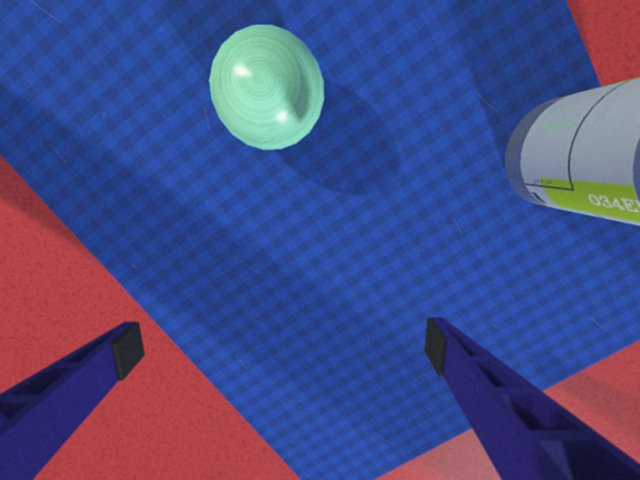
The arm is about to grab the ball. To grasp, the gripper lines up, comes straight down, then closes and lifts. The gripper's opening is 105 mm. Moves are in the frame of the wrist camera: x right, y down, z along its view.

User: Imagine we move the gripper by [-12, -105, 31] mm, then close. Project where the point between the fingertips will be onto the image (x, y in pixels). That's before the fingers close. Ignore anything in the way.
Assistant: [265, 94]

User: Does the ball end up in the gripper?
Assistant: Yes
